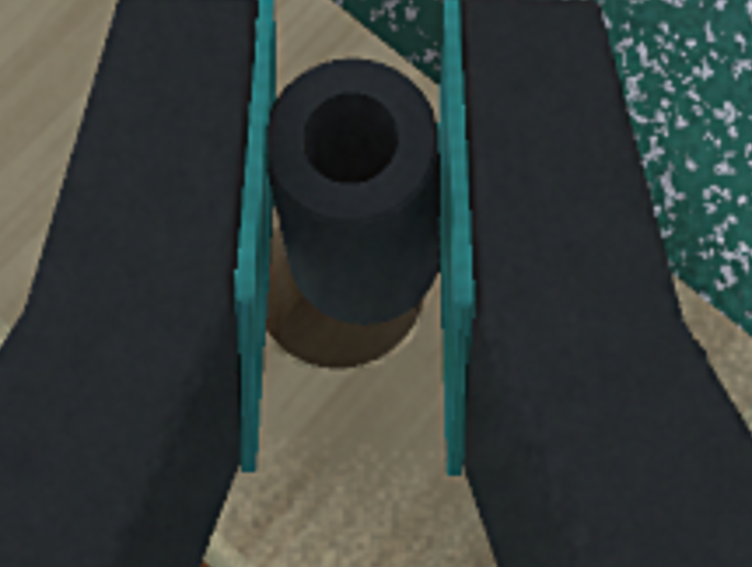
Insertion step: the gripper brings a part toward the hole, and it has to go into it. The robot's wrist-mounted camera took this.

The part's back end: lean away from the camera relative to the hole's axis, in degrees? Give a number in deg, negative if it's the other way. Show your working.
If it were straight, the part would be seen about 20° from end-on
It's seen about 20° from end-on
Its back end leans 20 - 20 = 0°
Answer: 0
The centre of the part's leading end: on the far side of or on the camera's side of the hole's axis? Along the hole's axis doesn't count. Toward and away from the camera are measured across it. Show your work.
Tip at [365, 246], hole at [339, 278]
Gap along the axis ≈ 20.7 mm
Pushed straight in, it lands at [379, 343]
Its miss has a component of 70.8 px towards the camera
Scale that way ≈ 13.36 px/mm
Offset = 70.8 / 13.36 = 5.3 mm
Answer: camera's side
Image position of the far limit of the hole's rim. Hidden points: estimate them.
[325, 196]
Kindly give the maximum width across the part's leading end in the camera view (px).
157 px
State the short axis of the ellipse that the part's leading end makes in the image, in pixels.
152 px
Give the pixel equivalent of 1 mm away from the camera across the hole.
13.1
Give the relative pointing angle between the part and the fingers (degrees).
66°
